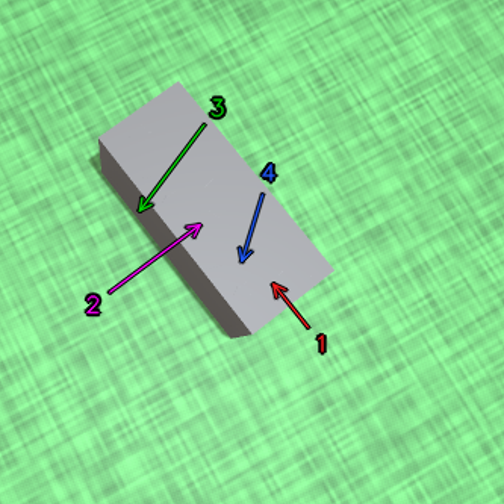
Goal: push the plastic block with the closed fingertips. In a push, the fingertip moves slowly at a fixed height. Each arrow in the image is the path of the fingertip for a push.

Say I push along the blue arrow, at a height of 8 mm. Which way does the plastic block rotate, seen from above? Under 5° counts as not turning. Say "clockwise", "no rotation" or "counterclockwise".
clockwise

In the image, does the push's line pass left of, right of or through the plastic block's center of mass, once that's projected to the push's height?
Right of it

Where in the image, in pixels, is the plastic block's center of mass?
(206, 216)

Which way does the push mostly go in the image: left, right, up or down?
down
